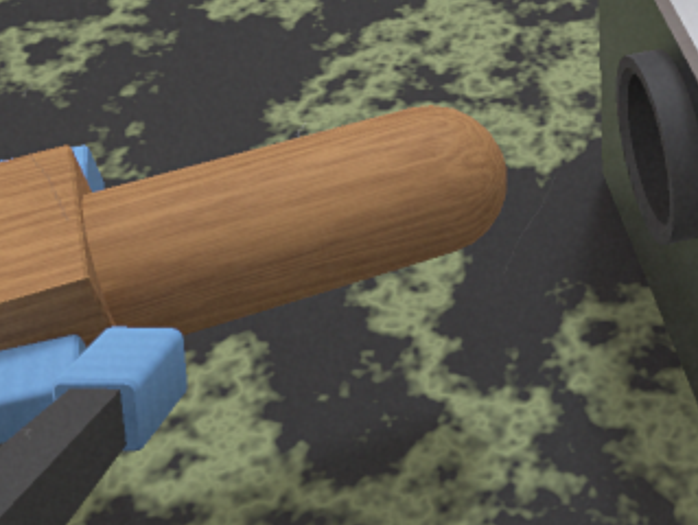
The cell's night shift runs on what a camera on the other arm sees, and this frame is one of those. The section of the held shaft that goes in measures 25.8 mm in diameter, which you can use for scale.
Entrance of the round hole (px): (643, 150)
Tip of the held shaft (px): (501, 160)
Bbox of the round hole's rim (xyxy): [621, 74, 667, 226]
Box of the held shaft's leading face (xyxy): [497, 146, 506, 174]
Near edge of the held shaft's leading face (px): (504, 159)

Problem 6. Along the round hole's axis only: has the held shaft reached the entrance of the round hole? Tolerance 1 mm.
No
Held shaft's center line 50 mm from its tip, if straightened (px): (204, 221)
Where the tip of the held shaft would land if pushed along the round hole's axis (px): (634, 133)

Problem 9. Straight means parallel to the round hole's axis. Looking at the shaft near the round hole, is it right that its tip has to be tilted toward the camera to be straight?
Yes

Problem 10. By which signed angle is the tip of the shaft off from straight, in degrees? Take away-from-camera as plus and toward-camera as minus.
+5°

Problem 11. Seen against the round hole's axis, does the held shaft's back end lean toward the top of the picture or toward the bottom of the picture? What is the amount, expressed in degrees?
Down, 4 deg

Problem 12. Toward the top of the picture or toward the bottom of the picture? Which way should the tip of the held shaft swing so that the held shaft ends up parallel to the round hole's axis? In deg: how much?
Down, 4 deg

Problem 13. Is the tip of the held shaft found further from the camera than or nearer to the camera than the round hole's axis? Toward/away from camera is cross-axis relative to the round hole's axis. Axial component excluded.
Further

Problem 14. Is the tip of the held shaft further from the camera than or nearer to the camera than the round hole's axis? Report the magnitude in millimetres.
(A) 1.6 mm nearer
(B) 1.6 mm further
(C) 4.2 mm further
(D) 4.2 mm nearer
C
